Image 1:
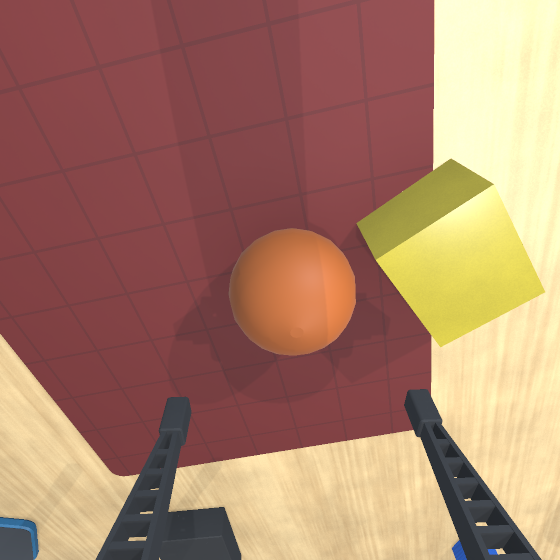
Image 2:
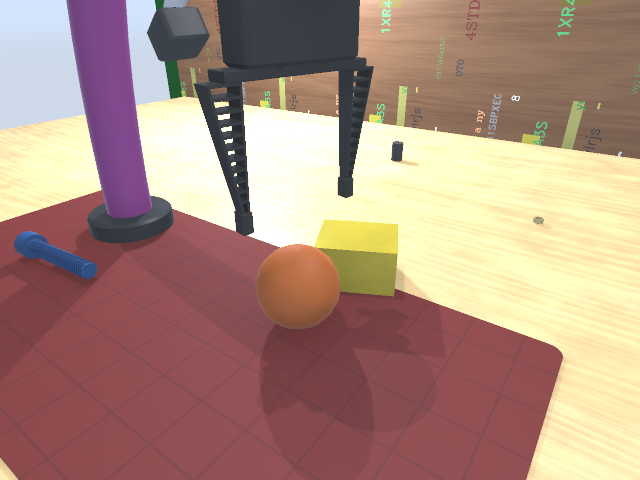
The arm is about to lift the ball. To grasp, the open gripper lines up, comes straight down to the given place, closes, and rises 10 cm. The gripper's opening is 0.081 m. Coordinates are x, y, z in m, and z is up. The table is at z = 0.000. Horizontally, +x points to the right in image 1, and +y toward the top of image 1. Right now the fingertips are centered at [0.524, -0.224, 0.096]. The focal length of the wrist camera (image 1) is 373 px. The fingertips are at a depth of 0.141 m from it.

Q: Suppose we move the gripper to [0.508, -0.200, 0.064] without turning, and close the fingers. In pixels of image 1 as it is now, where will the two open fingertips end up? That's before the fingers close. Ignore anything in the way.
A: [155, 302] and [350, 297]

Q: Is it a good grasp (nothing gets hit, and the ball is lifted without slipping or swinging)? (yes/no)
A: no
